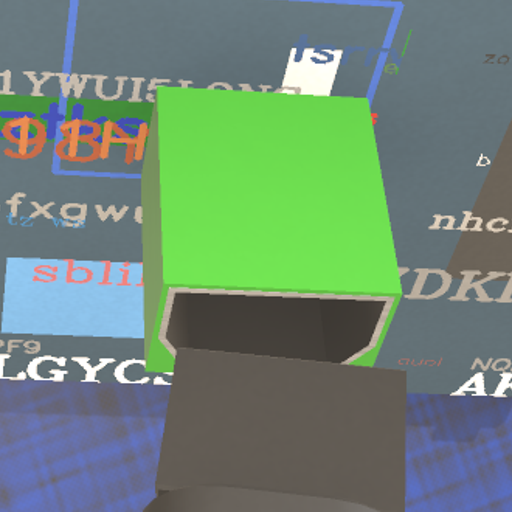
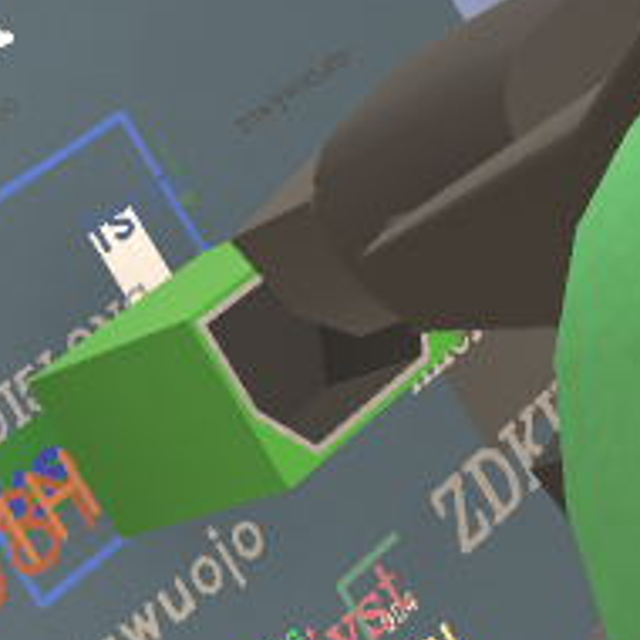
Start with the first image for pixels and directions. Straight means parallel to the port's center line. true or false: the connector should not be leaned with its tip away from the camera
true

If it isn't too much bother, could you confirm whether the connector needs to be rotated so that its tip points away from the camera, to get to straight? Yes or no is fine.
No

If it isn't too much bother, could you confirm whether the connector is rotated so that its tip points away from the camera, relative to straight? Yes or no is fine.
Yes

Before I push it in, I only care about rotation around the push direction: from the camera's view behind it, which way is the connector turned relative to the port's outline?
Counterclockwise

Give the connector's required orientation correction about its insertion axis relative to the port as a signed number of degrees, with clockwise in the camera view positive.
9°

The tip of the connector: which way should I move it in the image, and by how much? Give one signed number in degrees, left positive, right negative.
9°

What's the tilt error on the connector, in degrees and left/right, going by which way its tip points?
9° right

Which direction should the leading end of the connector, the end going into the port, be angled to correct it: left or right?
left

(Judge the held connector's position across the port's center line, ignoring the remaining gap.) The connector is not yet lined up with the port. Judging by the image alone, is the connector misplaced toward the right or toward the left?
Toward the right

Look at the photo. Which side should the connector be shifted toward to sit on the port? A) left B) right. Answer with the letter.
A

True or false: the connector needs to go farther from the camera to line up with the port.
True

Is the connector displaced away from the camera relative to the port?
No

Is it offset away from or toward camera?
Toward
